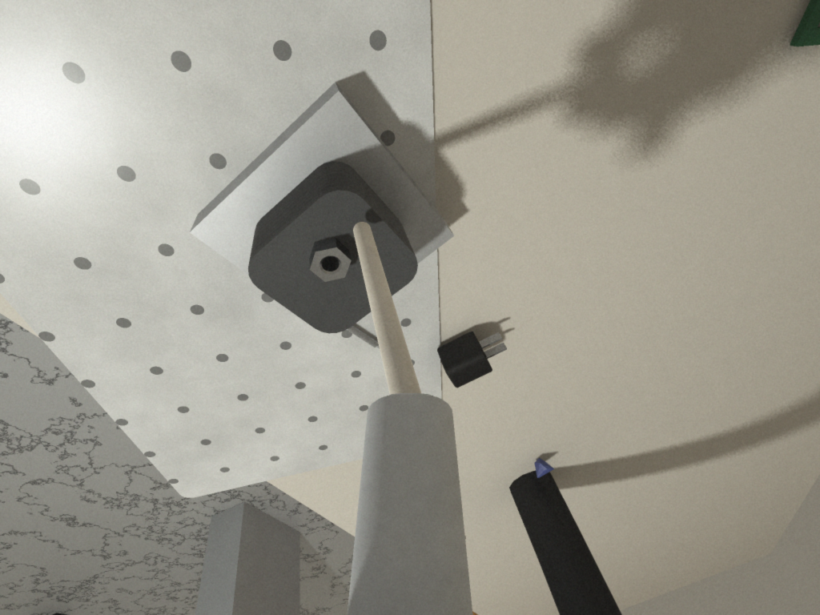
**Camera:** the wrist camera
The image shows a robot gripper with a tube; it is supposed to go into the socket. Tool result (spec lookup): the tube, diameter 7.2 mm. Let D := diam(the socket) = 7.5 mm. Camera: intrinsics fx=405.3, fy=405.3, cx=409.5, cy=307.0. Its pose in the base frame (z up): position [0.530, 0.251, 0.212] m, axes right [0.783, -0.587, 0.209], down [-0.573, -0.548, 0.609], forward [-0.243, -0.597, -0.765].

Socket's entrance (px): [330, 265]
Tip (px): [362, 230]
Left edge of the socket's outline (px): [321, 266]
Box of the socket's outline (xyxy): [321, 257, 339, 272]
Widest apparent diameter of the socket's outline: 18 px
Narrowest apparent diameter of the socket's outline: 15 px
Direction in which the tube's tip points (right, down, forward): [-0.21, -0.58, 0.79]
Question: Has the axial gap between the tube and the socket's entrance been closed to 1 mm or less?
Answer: Yes
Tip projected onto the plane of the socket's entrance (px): [362, 229]
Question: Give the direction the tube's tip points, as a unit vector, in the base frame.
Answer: [-0.02, -0.03, -1.00]
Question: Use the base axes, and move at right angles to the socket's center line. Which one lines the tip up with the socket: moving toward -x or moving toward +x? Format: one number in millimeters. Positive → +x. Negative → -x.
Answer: -20.6
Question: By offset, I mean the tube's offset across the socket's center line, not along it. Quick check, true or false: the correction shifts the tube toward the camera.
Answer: False
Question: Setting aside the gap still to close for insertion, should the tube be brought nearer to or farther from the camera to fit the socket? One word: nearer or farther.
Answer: farther
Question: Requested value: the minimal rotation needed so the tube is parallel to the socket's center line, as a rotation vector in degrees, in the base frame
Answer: [2, -1, 0]
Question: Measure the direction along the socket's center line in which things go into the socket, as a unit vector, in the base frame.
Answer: [0.00, 0.00, -1.00]
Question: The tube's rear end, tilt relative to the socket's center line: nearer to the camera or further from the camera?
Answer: Nearer
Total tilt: 2°
